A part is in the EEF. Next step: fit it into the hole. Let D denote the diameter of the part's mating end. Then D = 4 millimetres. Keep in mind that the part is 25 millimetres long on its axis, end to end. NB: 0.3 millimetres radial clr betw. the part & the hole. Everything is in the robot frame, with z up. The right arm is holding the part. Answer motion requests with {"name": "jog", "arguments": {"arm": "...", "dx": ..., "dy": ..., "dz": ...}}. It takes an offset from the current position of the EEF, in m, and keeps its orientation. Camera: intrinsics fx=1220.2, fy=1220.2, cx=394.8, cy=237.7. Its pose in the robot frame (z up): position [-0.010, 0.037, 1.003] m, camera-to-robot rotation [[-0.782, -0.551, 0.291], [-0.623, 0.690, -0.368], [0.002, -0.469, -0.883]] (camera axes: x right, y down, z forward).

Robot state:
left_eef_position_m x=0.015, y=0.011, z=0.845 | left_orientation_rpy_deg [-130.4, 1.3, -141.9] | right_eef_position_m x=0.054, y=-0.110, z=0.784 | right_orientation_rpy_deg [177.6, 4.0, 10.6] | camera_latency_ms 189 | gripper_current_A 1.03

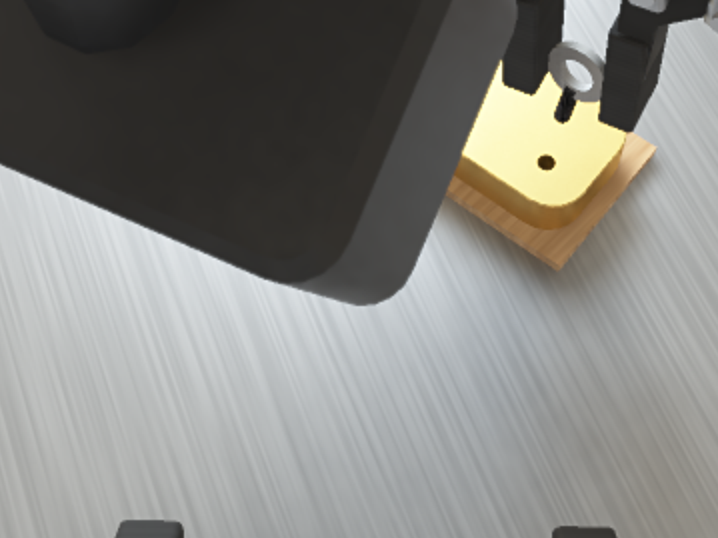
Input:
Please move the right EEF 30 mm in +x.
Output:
{"name": "jog", "arguments": {"arm": "right", "dx": 0.030, "dy": 0.000, "dz": 0.000}}
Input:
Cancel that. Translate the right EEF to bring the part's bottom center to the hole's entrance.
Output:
{"name": "jog", "arguments": {"arm": "right", "dx": 0.000, "dy": 0.002, "dz": -0.018}}
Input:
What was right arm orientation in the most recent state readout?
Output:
[177.6, 4.0, 10.6]
